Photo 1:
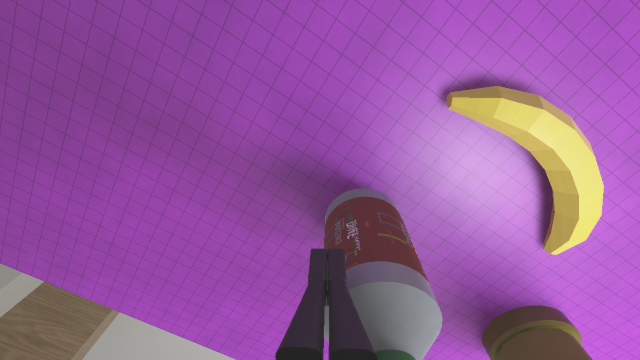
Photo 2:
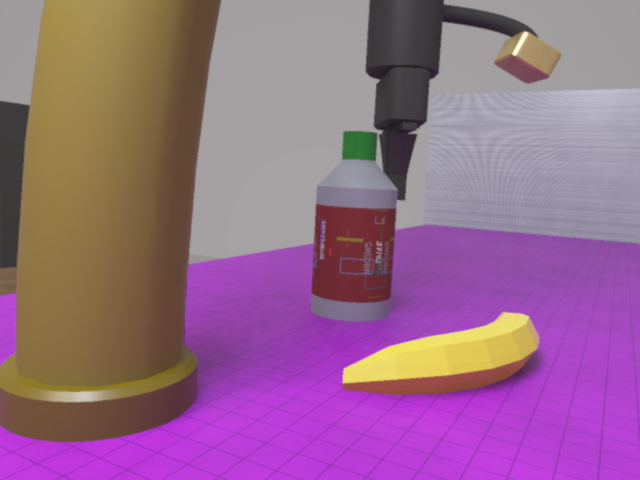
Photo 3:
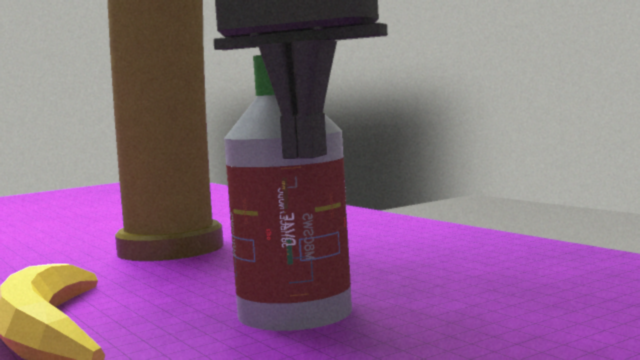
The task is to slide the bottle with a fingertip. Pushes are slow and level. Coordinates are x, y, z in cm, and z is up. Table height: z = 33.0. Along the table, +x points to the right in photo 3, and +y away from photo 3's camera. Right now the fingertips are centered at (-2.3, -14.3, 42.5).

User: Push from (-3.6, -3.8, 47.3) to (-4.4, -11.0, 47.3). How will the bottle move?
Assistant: It starts to tip over.
